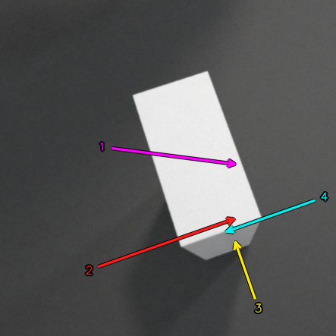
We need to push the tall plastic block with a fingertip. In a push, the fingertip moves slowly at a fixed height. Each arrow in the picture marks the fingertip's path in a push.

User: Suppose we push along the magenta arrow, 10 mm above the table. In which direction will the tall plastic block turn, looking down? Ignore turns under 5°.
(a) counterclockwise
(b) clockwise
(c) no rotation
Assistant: b
